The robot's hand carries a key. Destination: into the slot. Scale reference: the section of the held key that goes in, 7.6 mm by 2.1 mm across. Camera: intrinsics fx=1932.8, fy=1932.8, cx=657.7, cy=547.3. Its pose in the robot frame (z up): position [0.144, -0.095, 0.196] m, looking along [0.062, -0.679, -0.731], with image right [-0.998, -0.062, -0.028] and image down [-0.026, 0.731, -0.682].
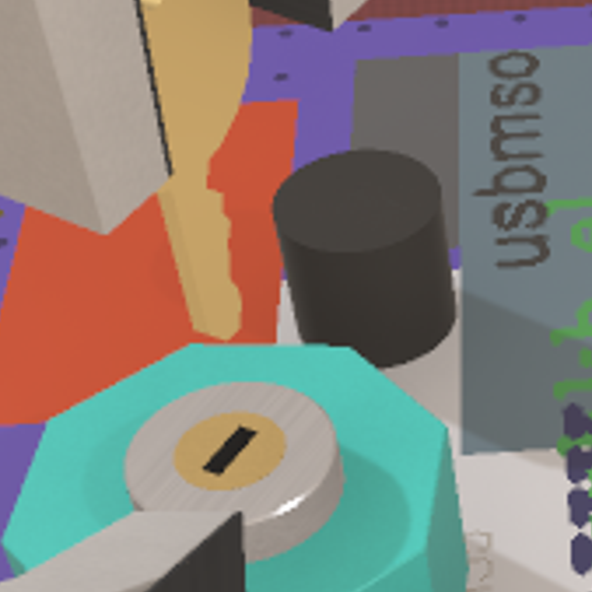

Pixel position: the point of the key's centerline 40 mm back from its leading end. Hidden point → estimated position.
(149, 27)
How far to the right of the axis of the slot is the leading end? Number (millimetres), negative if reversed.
3.0
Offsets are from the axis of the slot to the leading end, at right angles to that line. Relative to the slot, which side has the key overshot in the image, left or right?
Right
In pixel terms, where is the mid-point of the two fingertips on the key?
(163, 68)
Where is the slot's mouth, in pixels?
(229, 450)
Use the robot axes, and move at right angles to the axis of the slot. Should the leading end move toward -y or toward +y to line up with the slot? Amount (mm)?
+y, 1.8 mm
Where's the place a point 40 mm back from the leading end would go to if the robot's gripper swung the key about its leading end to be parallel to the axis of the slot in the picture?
(149, 27)
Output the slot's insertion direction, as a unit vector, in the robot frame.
[0.00, 0.00, -1.00]
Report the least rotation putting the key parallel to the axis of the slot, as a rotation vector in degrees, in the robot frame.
[0, 0, 0]
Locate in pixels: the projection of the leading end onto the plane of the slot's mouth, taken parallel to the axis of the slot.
(253, 440)
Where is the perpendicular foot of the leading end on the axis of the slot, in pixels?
(201, 342)
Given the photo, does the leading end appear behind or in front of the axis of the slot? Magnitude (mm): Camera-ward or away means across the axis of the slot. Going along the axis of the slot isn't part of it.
behind, 0.8 mm
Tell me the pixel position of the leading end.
(226, 332)
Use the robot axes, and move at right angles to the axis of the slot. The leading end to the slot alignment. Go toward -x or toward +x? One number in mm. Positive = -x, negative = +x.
-2.5
